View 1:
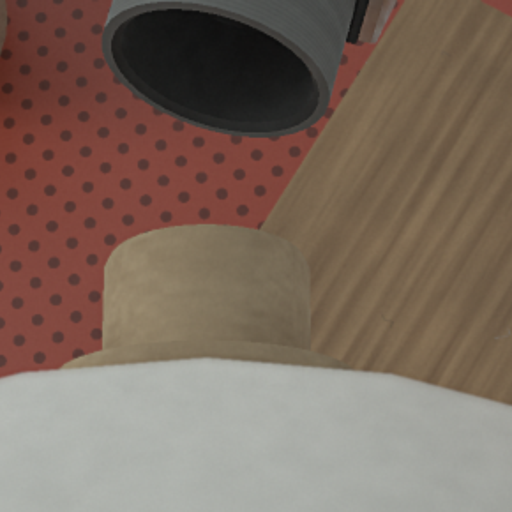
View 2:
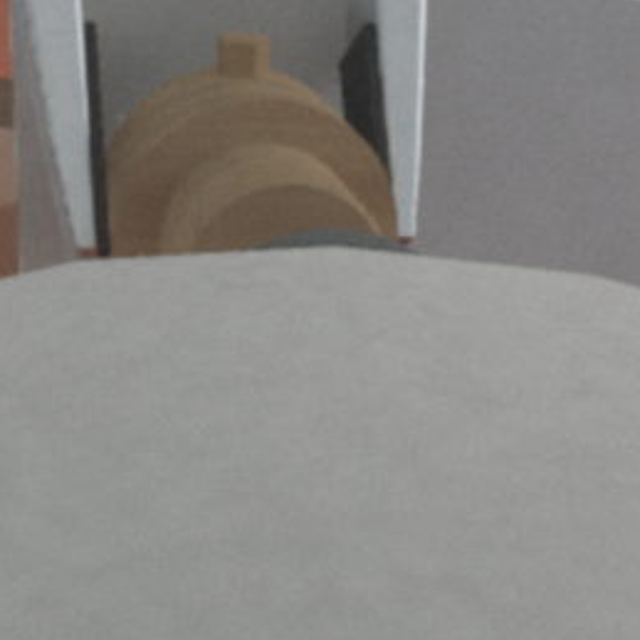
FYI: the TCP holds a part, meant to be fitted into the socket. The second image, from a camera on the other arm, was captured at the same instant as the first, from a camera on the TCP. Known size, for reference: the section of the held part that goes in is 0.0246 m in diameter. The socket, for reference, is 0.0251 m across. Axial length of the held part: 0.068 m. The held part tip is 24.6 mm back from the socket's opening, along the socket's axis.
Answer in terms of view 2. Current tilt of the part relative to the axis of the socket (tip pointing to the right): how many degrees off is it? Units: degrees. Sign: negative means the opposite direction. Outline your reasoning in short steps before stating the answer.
Tip at (285, 283)
50 mm back along its center line: (213, 164)
If it were straight, that would be at (300, 180)
The difference has a component of 87.4 px to the left
At about 6.83 px/mm, that's 87.4 / 6.83 = 12.8 mm
Its rear end leans asin(12.8 / 50) = 15° that way, so its tip points to the right
Answer: 15

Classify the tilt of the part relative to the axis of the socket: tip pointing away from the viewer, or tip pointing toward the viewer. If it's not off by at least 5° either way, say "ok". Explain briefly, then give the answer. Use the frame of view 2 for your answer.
Tip at (285, 283)
50 mm back along its center line: (213, 164)
If it were straight, that would be at (300, 180)
The difference has a component of 11.3 px toward the viewer
At about 6.66 px/mm, that's 11.3 / 6.66 = 1.7 mm
Its rear end leans asin(1.7 / 50) = 2° that way, so its tip points away from the viewer
Answer: ok

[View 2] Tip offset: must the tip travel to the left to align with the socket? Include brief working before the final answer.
Tip at (285, 283), socket at (332, 377)
Gap along the axis ≈ 24.6 mm
Pushed straight in, it lands at (274, 362)
Its miss has a component of 58.7 px to the left
Scale that way ≈ 10.45 px/mm
Offset = 58.7 / 10.45 = 5.6 mm
Answer: no

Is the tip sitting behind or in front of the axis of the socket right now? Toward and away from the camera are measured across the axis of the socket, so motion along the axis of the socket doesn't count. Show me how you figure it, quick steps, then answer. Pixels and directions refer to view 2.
View 2: tip at (285, 283), socket at (332, 377)
View 1: tip at (206, 264), socket at (214, 76)
Let g be the gap along the axis, d the offset away from view 2's camera, and s the offset to the right in view 2
s ≈ -5.6 mm
In view 2 it looks 10.4 mm out along the axis: 0.37 g - 0.93 d - 0.05 s = 10.4
In view 1 it looks 20.6 mm out along the axis: 0.88 g + 0.47 d + 0.09 s = 20.6
Solving: g = 24.6 mm, d = -1.1 mm
Answer: in front
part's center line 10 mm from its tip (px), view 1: (206, 344)
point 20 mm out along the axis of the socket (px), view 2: (334, 310)
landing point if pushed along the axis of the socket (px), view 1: (257, 81)

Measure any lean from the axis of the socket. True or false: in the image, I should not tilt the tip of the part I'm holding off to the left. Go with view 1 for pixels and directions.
True

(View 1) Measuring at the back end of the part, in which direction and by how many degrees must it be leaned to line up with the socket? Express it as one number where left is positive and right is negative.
+14°
